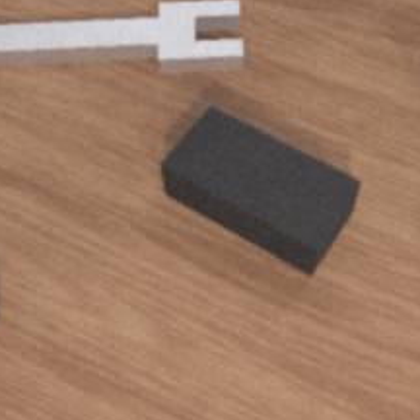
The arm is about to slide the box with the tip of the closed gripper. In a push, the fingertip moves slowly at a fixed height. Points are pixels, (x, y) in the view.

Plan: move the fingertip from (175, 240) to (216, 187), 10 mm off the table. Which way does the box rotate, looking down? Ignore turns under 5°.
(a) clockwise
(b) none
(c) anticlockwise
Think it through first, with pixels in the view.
In the view, it goes mostly up.
The center of mass is at (259, 188). Projected to the push's height, it's at (259, 193).
The push's line passes left of the center of mass.
Pushing up, left of the center of mass, turns it clockwise.
Answer: a
